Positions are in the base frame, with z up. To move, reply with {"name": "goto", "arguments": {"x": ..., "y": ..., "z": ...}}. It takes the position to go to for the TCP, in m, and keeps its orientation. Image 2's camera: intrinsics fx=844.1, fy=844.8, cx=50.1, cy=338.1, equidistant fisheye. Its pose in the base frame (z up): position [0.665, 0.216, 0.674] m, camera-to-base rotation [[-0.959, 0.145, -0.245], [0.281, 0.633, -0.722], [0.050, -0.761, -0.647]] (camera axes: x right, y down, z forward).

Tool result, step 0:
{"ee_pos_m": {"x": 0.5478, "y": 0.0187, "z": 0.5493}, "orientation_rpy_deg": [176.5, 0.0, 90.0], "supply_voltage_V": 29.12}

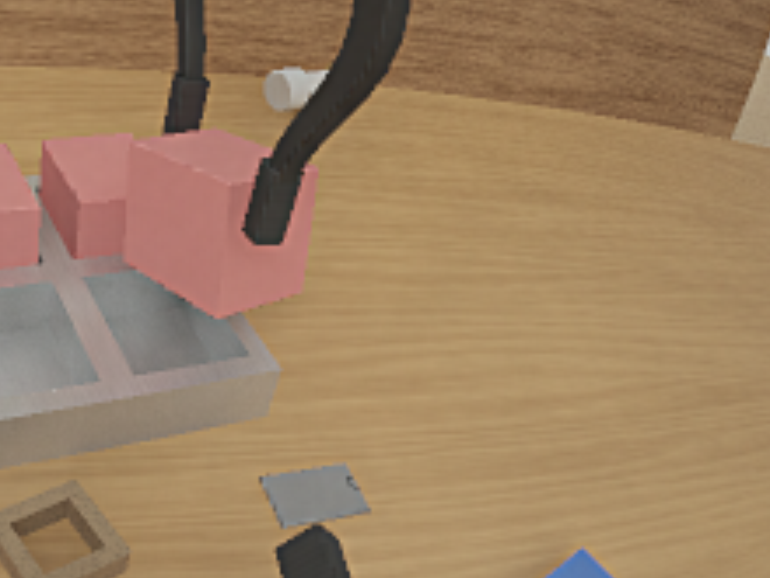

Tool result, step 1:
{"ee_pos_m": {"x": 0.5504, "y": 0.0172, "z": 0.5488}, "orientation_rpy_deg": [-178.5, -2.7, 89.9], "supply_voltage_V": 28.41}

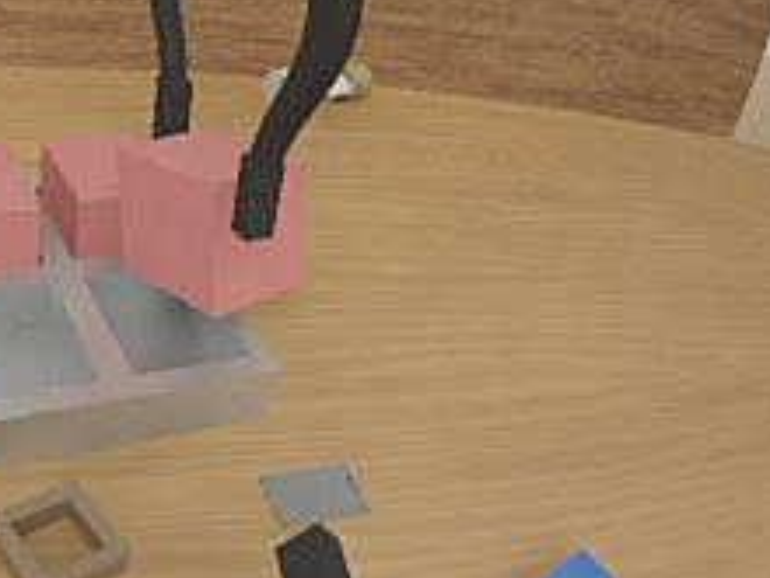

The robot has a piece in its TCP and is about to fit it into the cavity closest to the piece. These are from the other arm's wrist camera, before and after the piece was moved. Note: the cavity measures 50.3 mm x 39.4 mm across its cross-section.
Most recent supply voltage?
28.41 V
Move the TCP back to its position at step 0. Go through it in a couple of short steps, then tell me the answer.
Now at {"x": 0.5504, "y": 0.0172, "z": 0.5488}
Move by {"x": -0.0026, "y": 0.0015, "z": 0.0005}
x: 0.5504 - 0.0026 = 0.5478
y: 0.0172 + 0.0015 = 0.0187
z: 0.5488 + 0.0005 = 0.5493
So: {"name": "goto", "arguments": {"x": 0.5478, "y": 0.0187, "z": 0.5493}}
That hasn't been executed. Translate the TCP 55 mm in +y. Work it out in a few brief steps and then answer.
Now at {"x": 0.5504, "y": 0.0172, "z": 0.5488}
Move by {"x": 0.0000, "y": 0.0550, "z": 0.0000}
x: 0.5504 + 0.0000 = 0.5504
y: 0.0172 + 0.0550 = 0.0722
z: 0.5488 + 0.0000 = 0.5488
So: {"name": "goto", "arguments": {"x": 0.5504, "y": 0.0722, "z": 0.5488}}
